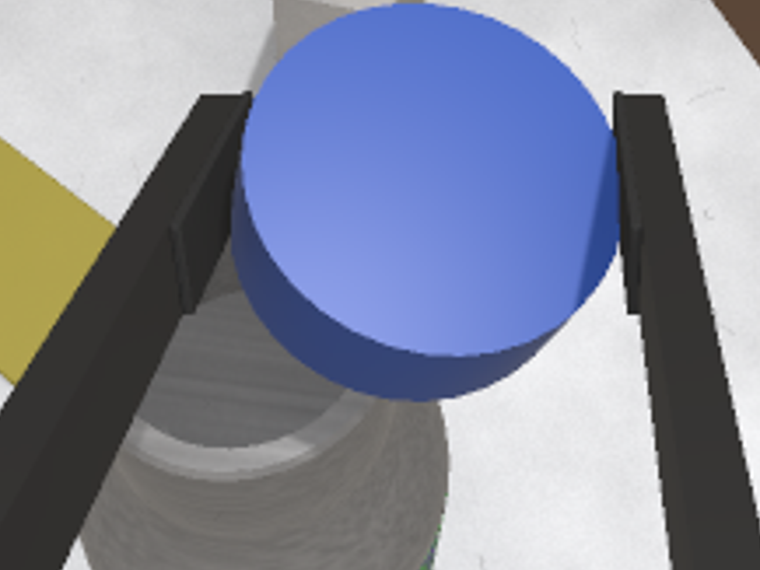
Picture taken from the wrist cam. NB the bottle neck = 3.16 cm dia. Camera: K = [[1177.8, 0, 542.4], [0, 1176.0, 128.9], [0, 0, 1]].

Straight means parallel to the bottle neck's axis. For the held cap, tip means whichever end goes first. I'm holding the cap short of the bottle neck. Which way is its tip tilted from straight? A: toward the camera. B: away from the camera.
B

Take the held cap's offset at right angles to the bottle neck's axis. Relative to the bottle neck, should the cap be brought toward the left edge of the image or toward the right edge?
It should be brought toward the left edge.

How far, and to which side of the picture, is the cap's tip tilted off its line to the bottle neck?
9° to the left

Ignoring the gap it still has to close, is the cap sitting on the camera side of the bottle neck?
No
